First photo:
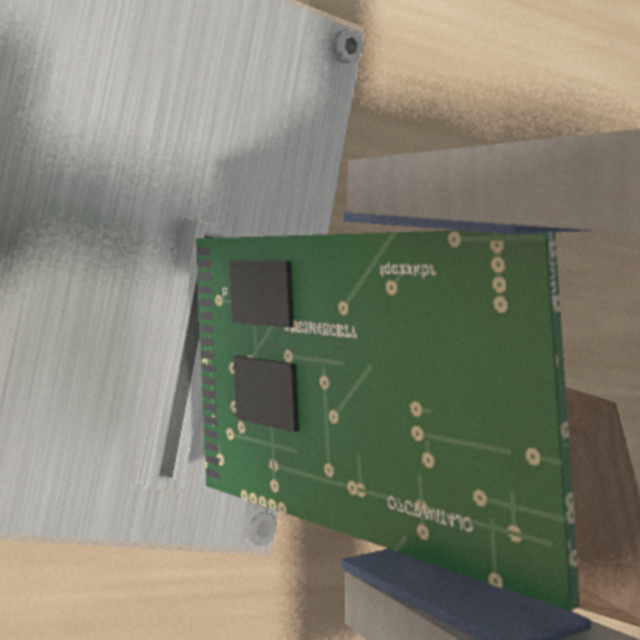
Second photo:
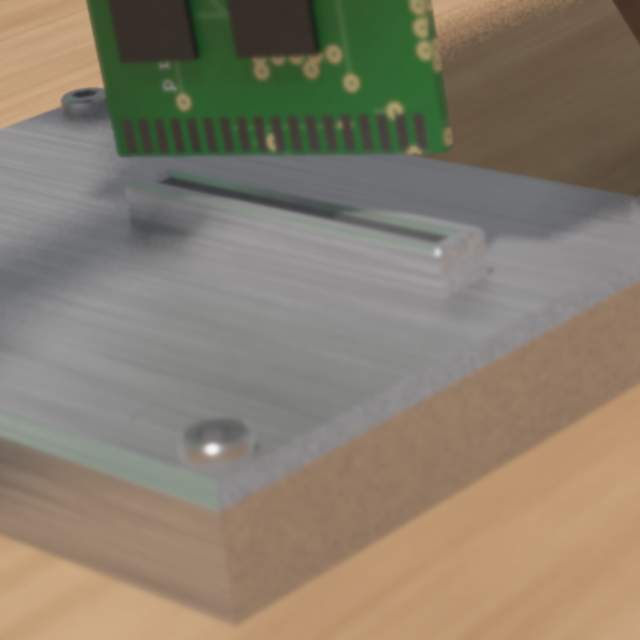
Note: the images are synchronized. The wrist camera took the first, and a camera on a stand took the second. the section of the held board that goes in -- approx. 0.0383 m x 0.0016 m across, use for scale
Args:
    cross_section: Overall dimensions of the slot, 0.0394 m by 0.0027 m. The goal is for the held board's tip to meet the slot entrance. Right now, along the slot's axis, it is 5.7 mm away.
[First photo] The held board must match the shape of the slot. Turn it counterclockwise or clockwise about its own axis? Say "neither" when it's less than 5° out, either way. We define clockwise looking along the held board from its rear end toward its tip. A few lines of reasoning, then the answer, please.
Across its tip, its midline runs from (199, 238) to (209, 484)
Matched to the slot, that would run from (220, 240) to (186, 485)
So it's rolled about 13° counterclockwise
Answer: clockwise
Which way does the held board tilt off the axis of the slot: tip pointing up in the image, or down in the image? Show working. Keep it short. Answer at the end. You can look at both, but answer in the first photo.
Tip at (204, 360)
50 mm back along its center line: (462, 400)
If it were straight, that would be at (457, 438)
The difference has a component of 38.1 px up in the image
At about 9.0 px/mm, that's 38.1 / 9.0 = 4.2 mm
Its rear end leans asin(4.2 / 50) = 5° that way, so its tip points down in the image
Answer: down
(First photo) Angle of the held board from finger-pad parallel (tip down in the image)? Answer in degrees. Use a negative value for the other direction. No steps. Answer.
+5
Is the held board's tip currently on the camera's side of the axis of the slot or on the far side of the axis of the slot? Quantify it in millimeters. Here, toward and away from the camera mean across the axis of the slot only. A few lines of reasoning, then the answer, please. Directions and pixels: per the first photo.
The first photo: tip at (204, 360), slot at (191, 356)
The second photo: tip at (278, 153), slot at (295, 203)
Let g be the gap along the axis, d the offset away from the first photo's camera, and s the offset downward in the first photo
s ≈ 0.1 mm
In the first photo it looks 2.1 mm out along the axis: 0.57 g + 0.82 d = 2.1
In the second photo it looks 5.1 mm out along the axis: 0.95 g + 0.2 d - 0.25 s = 5.1
Solving: g = 5.7 mm, d = -1.4 mm
Answer: camera's side, 1.4 mm
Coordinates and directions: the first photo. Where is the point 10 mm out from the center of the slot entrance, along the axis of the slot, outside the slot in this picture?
(227, 367)
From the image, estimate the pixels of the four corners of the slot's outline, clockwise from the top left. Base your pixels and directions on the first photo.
(207, 235), (220, 238), (174, 478), (160, 477)
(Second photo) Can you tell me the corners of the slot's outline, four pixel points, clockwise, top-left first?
(151, 179), (170, 171), (454, 231), (435, 240)
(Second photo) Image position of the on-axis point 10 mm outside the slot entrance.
(283, 106)
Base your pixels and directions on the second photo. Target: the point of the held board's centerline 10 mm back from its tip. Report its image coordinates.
(261, 53)
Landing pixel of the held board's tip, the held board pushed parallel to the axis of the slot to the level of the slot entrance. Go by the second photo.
(285, 208)
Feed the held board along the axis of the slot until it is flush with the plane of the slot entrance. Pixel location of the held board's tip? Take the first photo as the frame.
(184, 354)
